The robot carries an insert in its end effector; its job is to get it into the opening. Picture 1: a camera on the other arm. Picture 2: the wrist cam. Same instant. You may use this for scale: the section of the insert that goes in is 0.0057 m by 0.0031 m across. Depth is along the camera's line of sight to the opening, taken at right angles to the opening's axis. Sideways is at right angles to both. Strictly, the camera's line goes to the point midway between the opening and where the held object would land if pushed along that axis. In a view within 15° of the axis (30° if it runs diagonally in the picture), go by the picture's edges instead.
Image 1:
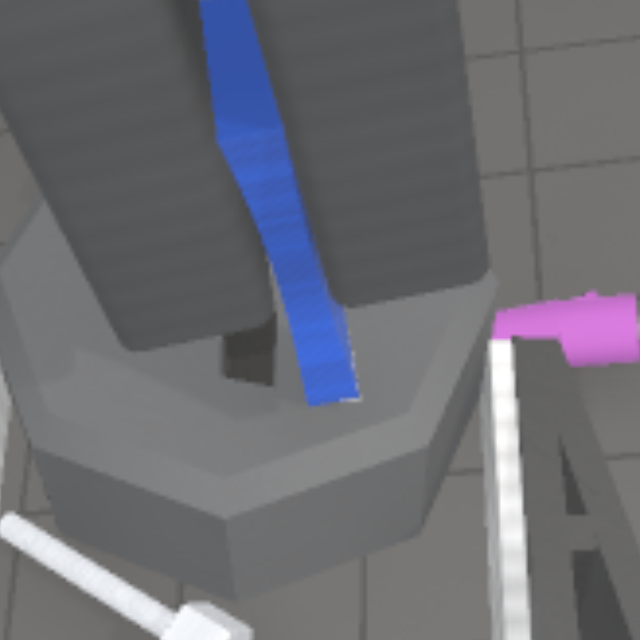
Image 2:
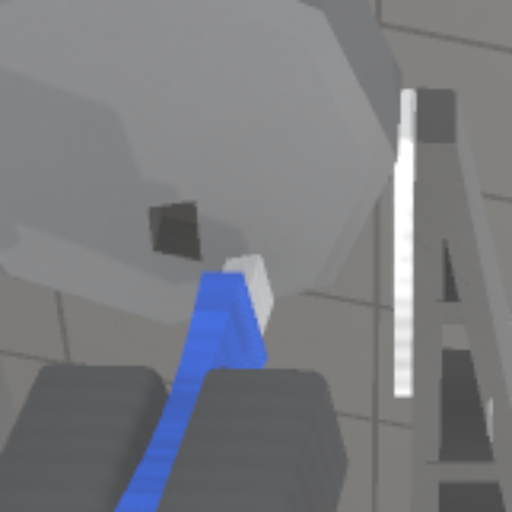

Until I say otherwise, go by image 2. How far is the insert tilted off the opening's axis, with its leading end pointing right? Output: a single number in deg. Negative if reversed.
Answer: 7
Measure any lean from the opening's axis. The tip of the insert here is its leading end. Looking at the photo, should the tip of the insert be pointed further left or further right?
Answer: It should be pointed further left.
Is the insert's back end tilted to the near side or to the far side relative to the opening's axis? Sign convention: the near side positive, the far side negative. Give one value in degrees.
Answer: -5
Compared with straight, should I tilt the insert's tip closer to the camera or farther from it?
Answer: Farther from the camera.
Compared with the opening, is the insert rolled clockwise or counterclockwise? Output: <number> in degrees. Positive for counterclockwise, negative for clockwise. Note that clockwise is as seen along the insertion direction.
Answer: 8
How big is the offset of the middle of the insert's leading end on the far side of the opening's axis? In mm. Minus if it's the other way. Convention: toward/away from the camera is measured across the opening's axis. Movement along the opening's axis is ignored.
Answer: 2.1
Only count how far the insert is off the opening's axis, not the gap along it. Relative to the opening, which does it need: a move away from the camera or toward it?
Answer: toward
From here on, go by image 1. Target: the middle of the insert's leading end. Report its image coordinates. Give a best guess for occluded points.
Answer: (334, 374)
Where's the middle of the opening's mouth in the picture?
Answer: (248, 348)
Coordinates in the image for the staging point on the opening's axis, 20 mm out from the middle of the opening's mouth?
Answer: (233, 169)
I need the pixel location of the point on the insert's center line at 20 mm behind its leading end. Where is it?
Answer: (284, 212)
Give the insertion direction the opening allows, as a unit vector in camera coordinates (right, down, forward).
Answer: [0.00, 0.51, 0.86]
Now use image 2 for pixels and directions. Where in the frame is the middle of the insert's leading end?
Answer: (250, 276)
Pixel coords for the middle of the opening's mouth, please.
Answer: (174, 230)
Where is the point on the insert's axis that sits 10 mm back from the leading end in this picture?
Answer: (221, 355)
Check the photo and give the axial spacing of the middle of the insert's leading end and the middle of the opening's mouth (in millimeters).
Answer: 1.8
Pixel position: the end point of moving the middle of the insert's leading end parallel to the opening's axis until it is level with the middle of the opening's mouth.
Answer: (251, 263)
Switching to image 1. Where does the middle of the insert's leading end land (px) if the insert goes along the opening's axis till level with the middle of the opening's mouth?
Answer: (334, 387)
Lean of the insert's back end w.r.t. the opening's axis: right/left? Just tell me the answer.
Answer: Left
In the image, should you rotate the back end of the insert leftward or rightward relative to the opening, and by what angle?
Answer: Rightward, 8°
